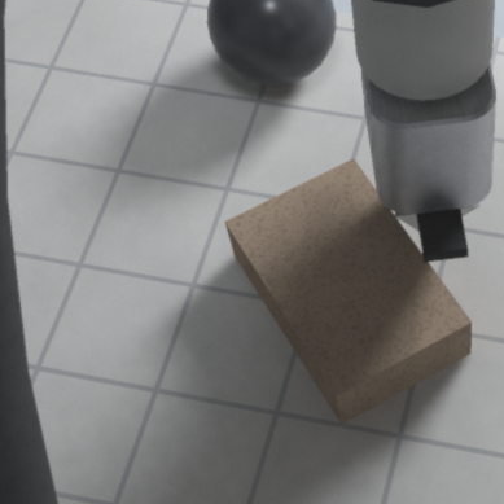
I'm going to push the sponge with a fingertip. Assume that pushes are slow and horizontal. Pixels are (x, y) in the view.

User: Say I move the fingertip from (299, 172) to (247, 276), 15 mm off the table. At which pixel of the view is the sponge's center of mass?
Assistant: (347, 287)

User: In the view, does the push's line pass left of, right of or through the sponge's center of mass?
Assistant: Left of it

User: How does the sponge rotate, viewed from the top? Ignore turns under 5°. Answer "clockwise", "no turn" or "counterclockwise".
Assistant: counterclockwise
